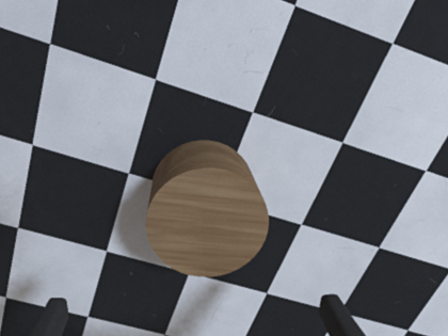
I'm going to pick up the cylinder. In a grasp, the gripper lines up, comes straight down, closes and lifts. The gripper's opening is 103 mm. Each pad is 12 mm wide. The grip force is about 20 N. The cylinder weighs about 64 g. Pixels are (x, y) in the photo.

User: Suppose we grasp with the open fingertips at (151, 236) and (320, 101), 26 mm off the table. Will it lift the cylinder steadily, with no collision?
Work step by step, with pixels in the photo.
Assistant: Way in: clear.
The fingers overlap it by 17 mm from their tips.
Width at the pads: 55 mm
Once gripped, the pads press on it about 10° from head-on.
Weight: about 64 g
Center of mass: (204, 206), 7 mm horizontally from the middle of where it's gripped
The pads can hold that.
Answer: Yes.
